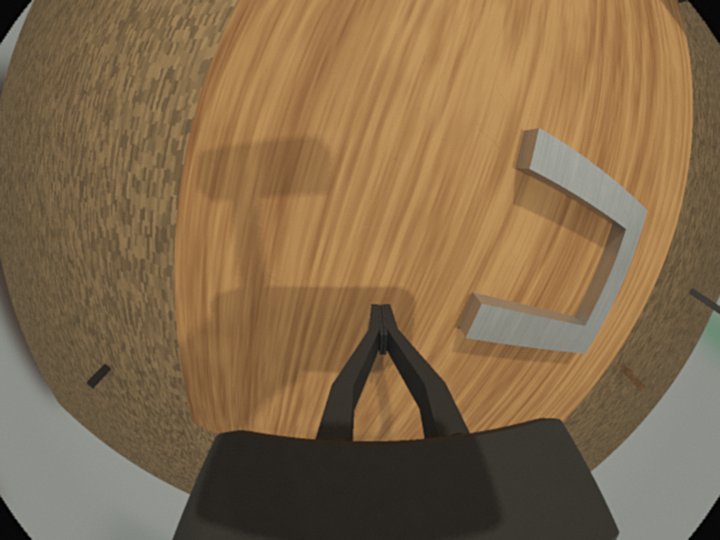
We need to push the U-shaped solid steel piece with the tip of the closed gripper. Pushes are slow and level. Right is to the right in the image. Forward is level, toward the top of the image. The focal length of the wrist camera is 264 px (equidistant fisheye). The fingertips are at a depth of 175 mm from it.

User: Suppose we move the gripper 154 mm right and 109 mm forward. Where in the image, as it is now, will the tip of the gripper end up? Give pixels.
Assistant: (589, 173)

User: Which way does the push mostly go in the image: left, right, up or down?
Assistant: right

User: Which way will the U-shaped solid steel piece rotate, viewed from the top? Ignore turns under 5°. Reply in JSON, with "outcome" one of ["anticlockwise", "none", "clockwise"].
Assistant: {"outcome": "clockwise"}

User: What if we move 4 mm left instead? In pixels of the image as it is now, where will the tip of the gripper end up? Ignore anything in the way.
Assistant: (373, 314)

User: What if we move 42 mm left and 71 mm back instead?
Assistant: (325, 385)

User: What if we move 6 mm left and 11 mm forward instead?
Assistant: (372, 299)
